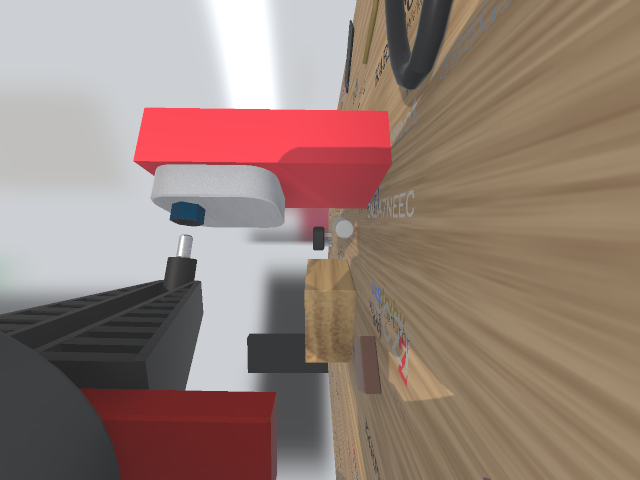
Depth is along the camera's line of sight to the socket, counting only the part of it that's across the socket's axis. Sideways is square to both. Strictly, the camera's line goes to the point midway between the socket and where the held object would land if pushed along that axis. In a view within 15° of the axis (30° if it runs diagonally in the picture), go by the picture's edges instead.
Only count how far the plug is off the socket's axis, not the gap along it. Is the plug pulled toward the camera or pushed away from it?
pushed

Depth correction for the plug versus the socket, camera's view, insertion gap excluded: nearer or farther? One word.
nearer
